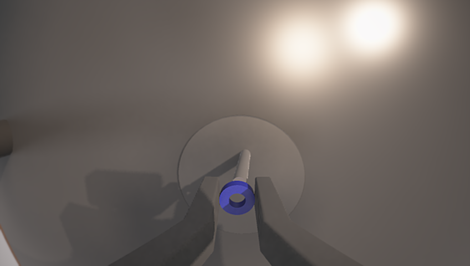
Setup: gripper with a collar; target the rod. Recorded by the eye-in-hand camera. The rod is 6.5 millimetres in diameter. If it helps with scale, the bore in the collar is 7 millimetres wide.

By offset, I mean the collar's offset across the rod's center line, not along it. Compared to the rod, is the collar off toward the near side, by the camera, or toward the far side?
Toward the far side, 4.6 mm.
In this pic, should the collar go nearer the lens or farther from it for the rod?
Nearer
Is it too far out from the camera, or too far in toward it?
Too far out from the camera, 4.6 mm.
